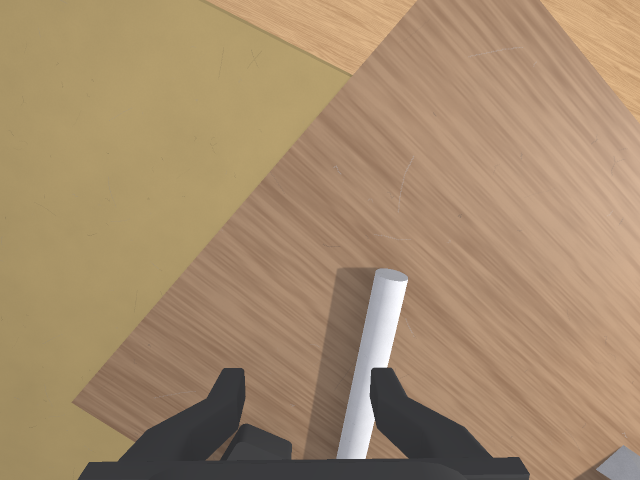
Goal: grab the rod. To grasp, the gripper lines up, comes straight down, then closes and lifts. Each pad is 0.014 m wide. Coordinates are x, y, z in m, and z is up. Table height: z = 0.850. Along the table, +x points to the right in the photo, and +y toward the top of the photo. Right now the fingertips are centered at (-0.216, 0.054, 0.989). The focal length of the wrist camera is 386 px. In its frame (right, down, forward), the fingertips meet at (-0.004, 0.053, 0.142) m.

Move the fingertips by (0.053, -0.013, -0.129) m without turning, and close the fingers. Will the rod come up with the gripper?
Yes.

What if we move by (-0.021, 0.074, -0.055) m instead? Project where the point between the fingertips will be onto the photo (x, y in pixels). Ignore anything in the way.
(261, 165)

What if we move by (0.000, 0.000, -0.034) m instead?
(308, 335)

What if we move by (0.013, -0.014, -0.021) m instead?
(337, 379)

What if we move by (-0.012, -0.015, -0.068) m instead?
(287, 327)

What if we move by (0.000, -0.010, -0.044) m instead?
(309, 343)

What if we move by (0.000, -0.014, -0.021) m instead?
(308, 380)

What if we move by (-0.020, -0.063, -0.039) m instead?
(270, 441)

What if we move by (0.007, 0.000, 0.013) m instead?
(328, 407)
